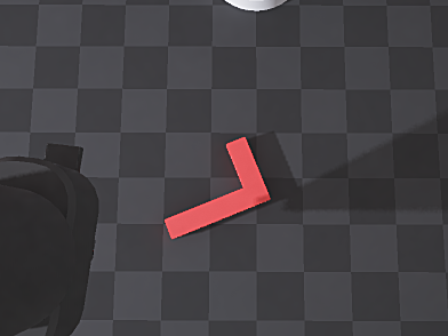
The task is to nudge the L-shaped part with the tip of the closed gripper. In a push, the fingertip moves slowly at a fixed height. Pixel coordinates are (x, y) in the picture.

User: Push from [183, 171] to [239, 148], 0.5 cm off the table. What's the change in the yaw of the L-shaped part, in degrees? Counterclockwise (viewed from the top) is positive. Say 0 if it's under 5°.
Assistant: -18
